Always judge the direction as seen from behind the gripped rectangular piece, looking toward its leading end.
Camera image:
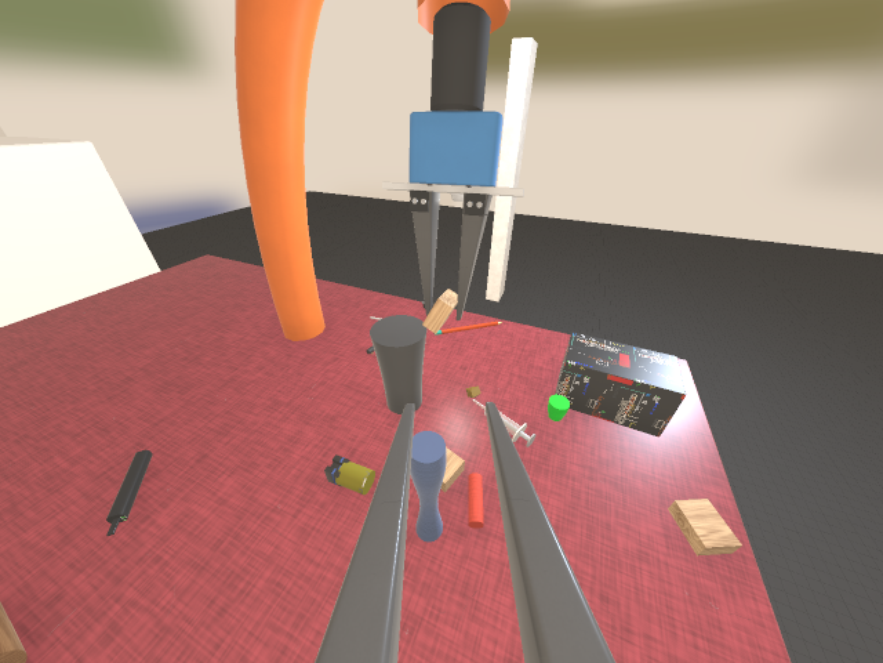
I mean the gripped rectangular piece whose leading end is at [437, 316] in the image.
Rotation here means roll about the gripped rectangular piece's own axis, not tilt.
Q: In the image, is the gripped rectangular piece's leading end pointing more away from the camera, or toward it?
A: toward
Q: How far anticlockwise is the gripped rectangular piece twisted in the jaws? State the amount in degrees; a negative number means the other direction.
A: 27
